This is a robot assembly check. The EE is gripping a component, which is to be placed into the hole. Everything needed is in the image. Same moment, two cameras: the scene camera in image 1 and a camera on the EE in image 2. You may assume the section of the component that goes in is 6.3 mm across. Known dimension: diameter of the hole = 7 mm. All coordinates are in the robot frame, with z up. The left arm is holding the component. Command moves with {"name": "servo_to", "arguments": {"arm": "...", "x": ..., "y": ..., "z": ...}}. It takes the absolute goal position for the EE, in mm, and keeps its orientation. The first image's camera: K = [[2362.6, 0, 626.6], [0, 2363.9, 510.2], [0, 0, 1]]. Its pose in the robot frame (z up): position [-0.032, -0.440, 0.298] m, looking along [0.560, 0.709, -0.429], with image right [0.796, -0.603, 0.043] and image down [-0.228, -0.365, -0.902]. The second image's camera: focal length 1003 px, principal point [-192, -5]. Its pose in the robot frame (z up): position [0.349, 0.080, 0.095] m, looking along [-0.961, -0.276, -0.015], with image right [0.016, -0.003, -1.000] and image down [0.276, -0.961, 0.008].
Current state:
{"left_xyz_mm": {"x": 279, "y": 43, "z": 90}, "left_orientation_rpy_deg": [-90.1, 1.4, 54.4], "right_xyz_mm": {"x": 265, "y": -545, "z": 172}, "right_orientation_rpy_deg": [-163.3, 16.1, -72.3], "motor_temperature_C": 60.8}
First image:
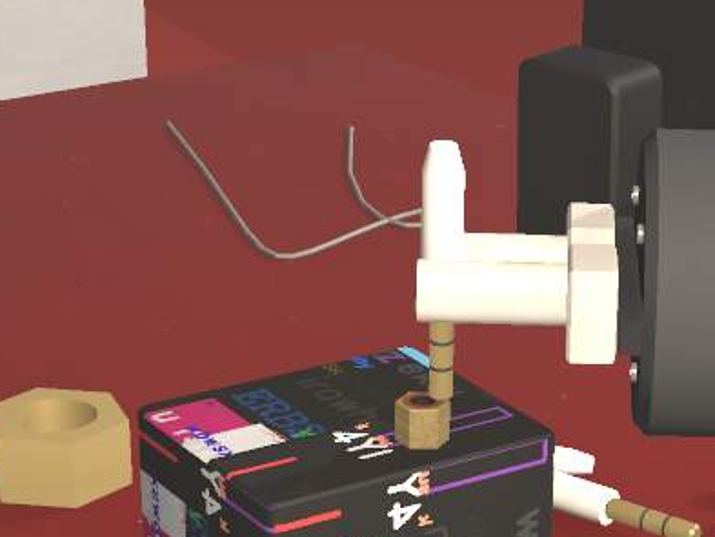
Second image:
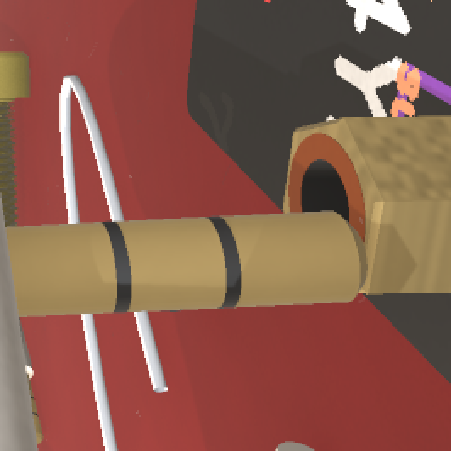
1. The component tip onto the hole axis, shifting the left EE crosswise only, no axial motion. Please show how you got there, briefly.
Now at {"x": 279, "y": 43, "z": 90}
Move by {"x": -5, "y": 1, "z": 0}
x: 279 - 5 = 274
y: 43 + 1 = 44
z: 90 + 0 = 90
=> {"name": "servo_to", "arguments": {"arm": "left", "x": 274, "y": 44, "z": 90}}
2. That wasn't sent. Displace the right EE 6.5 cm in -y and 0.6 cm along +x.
{"name": "servo_to", "arguments": {"arm": "right", "x": 271, "y": -610, "z": 172}}
